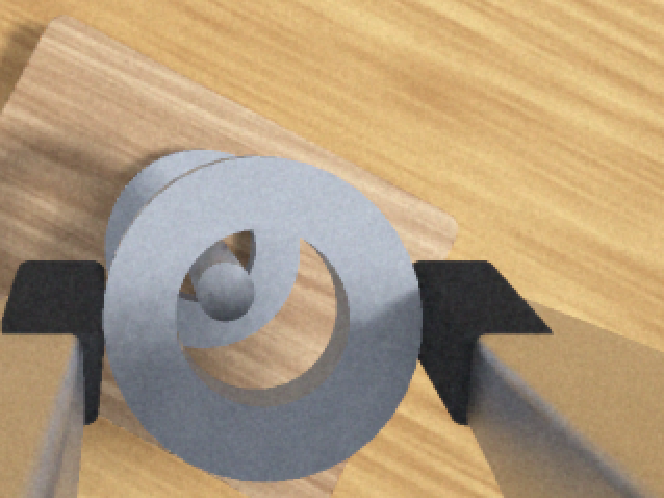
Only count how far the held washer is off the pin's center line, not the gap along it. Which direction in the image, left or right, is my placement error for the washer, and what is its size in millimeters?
Right, 2 mm
